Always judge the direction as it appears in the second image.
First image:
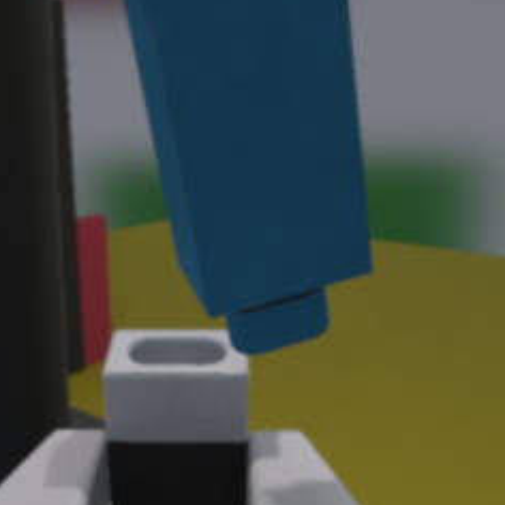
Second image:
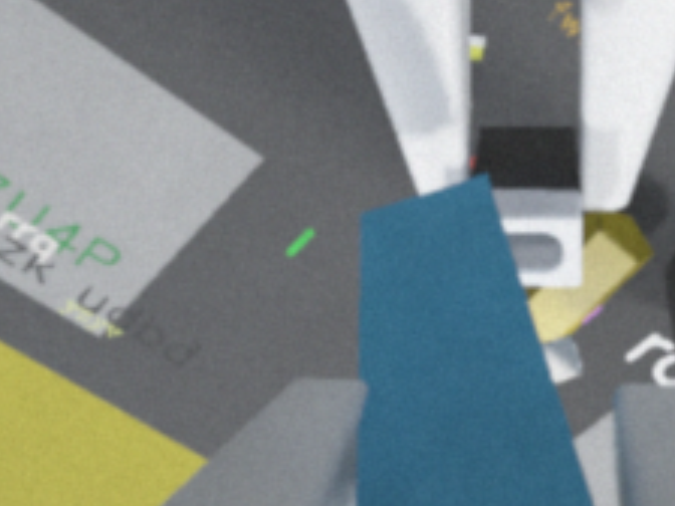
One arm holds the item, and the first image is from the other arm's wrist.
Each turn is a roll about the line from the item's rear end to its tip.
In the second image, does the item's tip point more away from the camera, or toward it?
away

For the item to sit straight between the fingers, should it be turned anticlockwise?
no
